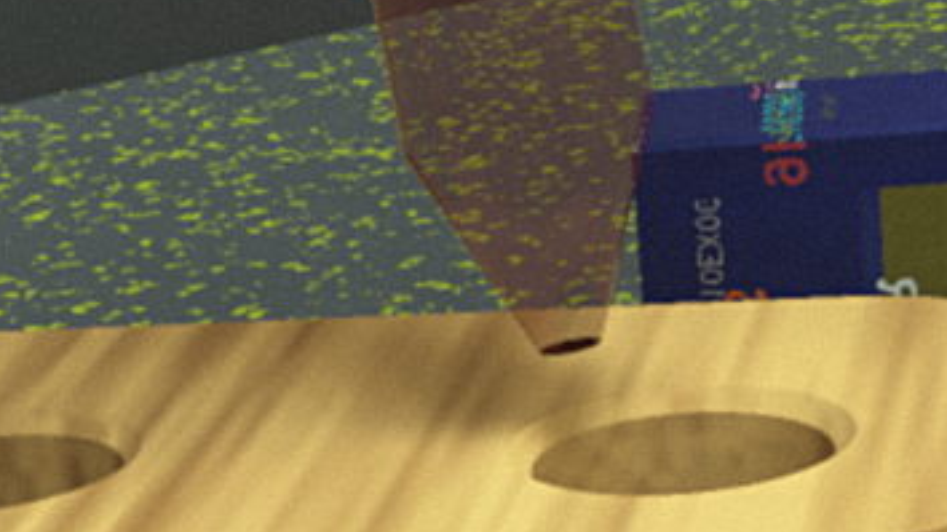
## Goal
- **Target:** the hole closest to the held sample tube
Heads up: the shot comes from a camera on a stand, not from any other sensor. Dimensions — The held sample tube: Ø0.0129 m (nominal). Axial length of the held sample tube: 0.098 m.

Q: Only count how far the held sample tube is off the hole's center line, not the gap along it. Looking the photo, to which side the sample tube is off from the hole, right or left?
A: Left
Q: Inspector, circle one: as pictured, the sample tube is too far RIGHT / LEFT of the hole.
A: Left
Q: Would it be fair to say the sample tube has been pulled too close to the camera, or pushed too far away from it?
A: pushed
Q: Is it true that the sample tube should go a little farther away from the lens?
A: No
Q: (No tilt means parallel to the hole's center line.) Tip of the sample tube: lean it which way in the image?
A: Left
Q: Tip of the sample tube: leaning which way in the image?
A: Right
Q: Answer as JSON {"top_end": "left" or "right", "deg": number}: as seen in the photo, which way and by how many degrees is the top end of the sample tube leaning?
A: {"top_end": "left", "deg": 6}
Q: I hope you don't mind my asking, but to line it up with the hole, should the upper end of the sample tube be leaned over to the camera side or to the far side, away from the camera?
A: Camera side
